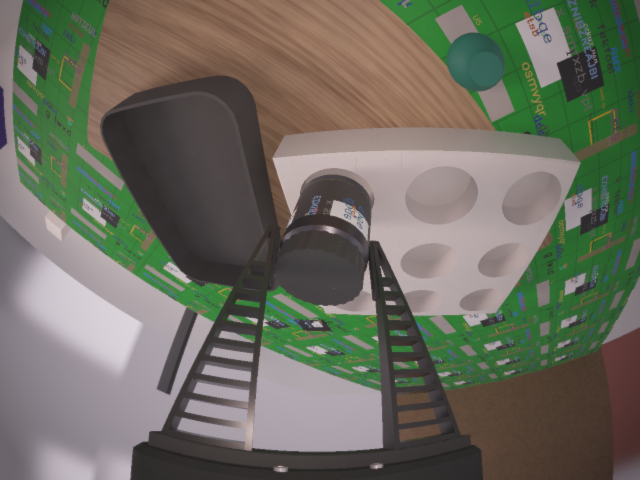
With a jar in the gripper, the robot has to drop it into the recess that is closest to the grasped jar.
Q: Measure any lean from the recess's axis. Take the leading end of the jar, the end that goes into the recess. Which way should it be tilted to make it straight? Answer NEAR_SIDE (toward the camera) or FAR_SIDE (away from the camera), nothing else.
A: NEAR_SIDE

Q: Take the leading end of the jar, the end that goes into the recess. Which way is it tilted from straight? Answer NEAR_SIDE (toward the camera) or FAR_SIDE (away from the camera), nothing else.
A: FAR_SIDE

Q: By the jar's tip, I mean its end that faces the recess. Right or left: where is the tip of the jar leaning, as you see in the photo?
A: right

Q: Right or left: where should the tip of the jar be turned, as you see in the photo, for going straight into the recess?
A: left

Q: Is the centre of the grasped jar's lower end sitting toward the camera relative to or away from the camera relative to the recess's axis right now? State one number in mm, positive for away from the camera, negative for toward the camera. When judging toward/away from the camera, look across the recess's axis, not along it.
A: +1

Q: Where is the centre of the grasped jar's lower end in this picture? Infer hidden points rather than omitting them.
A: (335, 204)

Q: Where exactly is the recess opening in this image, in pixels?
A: (336, 199)

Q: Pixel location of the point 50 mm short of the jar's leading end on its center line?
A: (321, 262)

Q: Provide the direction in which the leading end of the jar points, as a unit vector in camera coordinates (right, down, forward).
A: [0.18, -0.68, 0.71]

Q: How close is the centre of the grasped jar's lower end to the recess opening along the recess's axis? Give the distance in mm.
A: 4 mm

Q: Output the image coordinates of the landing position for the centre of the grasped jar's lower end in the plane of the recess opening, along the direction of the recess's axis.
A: (336, 199)

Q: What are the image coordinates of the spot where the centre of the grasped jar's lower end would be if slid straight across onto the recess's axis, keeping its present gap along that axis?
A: (336, 203)
